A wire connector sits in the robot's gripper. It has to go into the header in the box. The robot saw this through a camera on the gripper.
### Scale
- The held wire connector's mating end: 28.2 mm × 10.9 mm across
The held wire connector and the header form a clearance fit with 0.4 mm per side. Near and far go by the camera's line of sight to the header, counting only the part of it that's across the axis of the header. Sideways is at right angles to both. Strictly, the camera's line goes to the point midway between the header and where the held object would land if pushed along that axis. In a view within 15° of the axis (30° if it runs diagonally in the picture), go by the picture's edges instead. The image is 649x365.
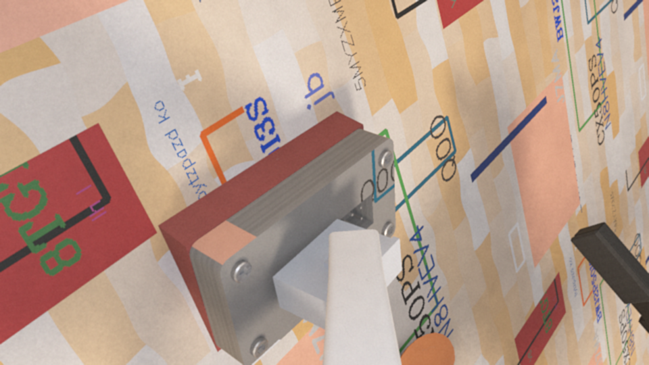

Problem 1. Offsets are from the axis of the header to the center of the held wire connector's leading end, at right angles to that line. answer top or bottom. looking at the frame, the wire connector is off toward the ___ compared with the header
bottom
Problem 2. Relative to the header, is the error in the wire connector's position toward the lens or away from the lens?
Toward the lens
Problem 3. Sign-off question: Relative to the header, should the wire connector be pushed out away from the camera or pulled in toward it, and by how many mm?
Out away from the camera, 12.2 mm
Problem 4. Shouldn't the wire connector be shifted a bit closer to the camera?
No
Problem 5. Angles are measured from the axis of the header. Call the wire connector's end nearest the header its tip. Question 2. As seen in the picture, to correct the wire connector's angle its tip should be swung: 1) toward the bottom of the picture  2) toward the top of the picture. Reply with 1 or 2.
2
